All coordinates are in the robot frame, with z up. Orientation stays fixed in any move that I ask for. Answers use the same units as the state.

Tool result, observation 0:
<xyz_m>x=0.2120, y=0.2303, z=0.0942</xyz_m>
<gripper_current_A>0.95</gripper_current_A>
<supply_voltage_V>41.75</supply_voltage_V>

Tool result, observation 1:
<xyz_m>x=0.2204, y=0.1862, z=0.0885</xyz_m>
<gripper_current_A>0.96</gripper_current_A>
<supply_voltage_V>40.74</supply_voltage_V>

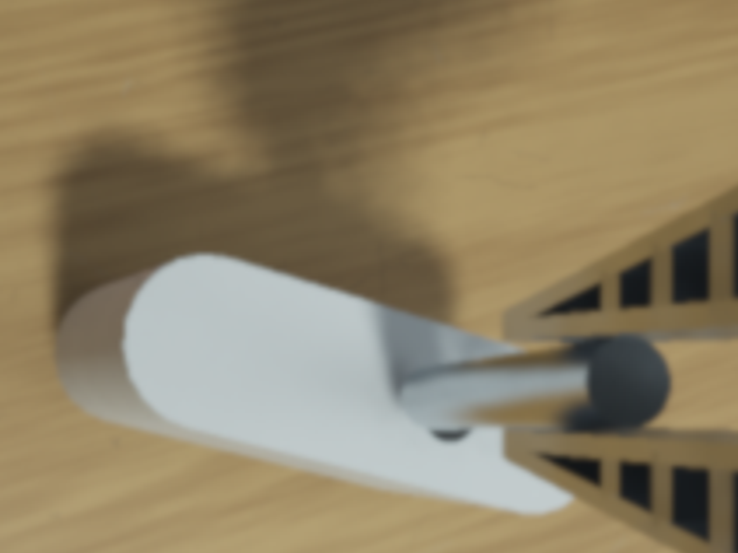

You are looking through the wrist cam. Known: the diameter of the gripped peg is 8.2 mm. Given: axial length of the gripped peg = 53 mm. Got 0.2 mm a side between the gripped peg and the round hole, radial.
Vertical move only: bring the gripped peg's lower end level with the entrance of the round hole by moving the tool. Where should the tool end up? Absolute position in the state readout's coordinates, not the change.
x=0.2204, y=0.1862, z=0.0846
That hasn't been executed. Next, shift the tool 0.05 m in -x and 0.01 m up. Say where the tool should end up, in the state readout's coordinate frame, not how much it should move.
x=0.1704, y=0.1862, z=0.0985
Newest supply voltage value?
40.74 V
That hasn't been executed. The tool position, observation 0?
x=0.2120, y=0.2303, z=0.0942
